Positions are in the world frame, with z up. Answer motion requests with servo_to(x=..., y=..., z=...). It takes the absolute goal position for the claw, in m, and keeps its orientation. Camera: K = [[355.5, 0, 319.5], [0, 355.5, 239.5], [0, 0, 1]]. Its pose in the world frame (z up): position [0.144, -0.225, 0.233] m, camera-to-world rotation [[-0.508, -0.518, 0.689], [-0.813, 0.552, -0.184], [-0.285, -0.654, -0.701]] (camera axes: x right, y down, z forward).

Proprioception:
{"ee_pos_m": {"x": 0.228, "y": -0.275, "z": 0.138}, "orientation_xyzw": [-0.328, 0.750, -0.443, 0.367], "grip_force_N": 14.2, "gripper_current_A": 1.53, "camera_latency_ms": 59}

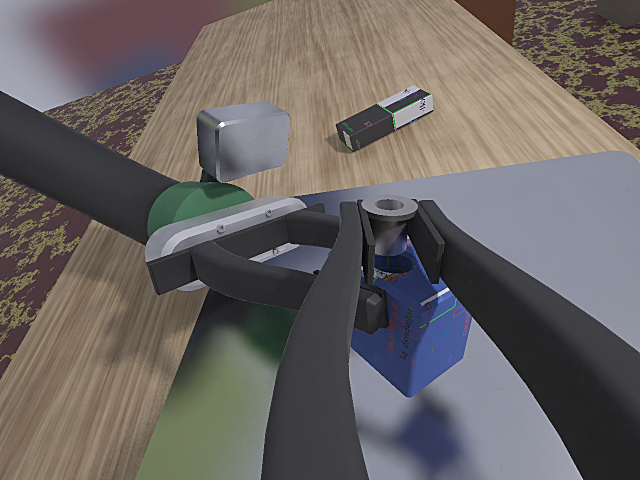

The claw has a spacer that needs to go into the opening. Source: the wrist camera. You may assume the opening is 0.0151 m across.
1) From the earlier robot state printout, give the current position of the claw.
{"x": 0.228, "y": -0.275, "z": 0.138}

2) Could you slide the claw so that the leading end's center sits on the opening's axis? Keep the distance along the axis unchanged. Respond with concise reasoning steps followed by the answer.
Now at {"x": 0.228, "y": -0.275, "z": 0.138}
Move by {"x": -0.003, "y": -0.001, "z": 0.000}
x: 0.228 - 0.003 = 0.225
y: -0.275 - 0.001 = -0.276
z: 0.138 + 0.000 = 0.138
=> servo_to(x=0.225, y=-0.276, z=0.138)
